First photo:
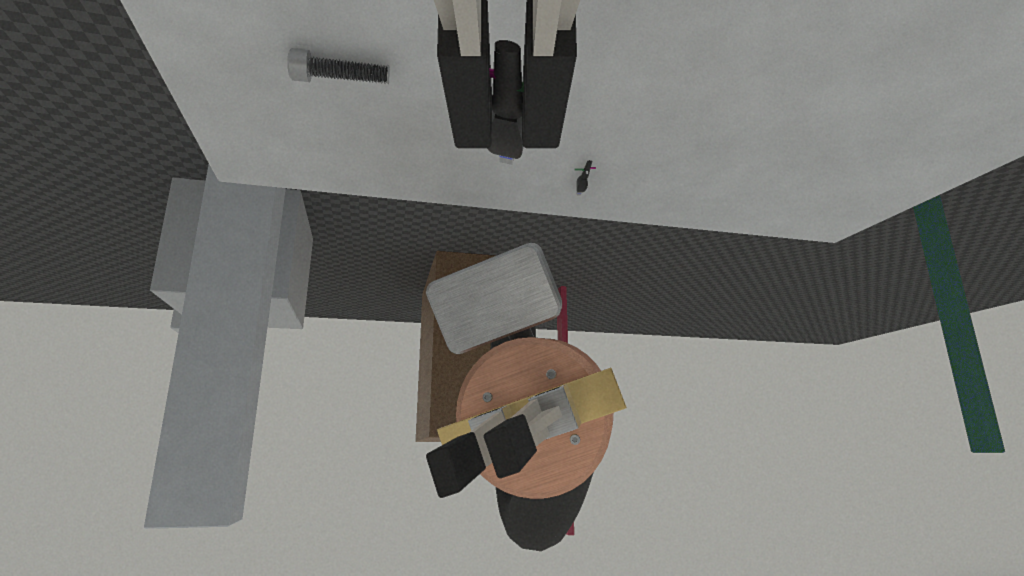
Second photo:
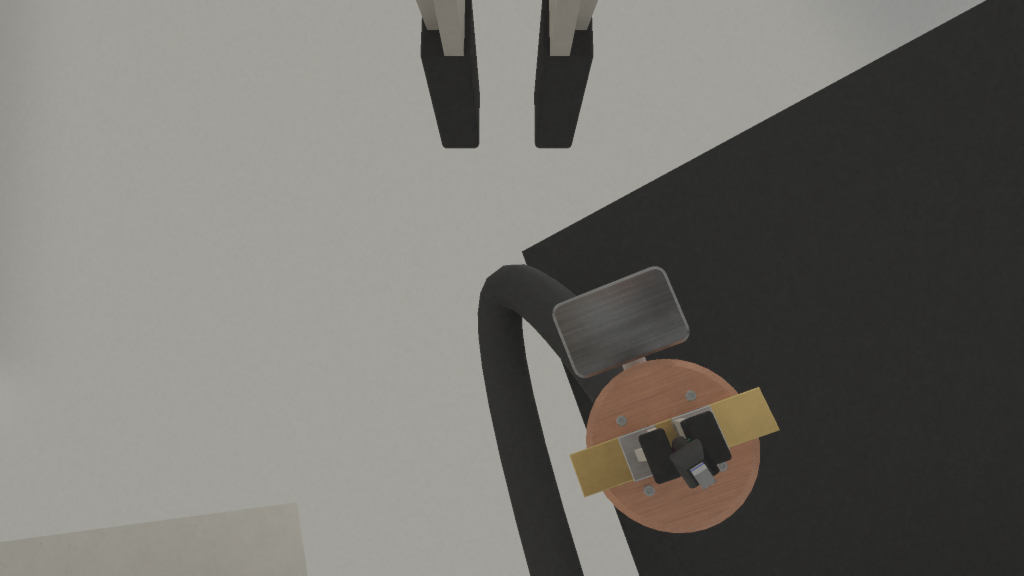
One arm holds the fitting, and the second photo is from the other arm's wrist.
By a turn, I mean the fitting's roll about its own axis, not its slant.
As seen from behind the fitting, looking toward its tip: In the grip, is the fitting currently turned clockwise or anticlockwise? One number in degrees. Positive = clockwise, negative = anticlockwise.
12
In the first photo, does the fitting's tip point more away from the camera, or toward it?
away
